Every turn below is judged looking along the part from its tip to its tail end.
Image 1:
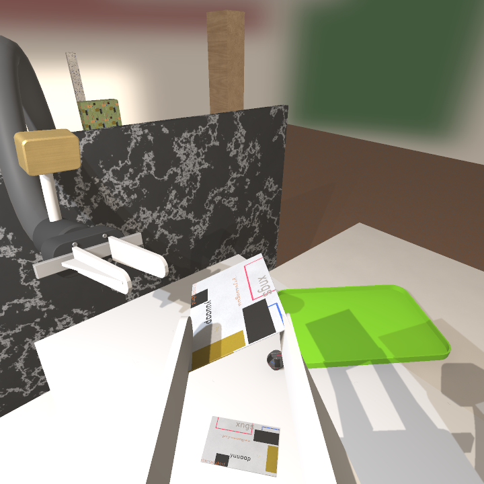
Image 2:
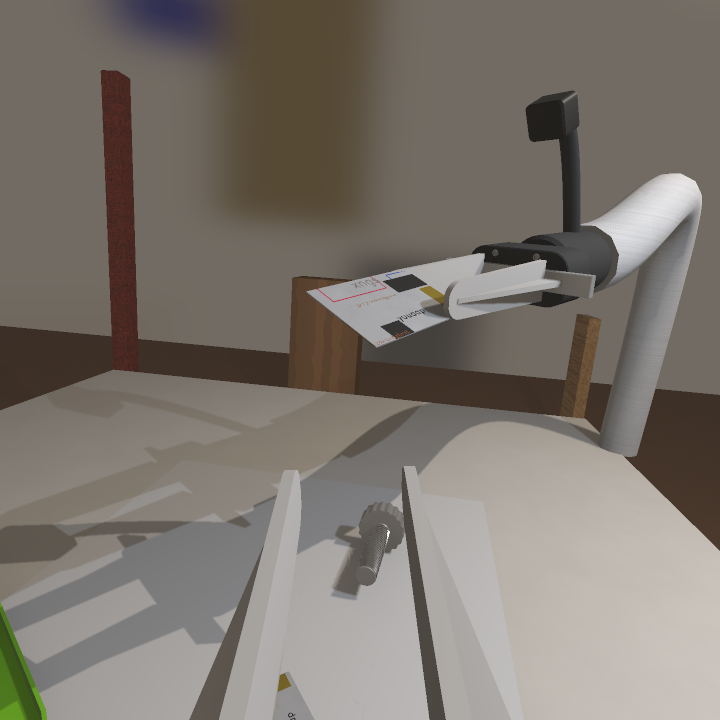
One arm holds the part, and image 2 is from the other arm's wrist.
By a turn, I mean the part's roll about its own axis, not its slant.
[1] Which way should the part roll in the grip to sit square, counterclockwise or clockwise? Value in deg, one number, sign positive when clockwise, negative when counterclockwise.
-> -23
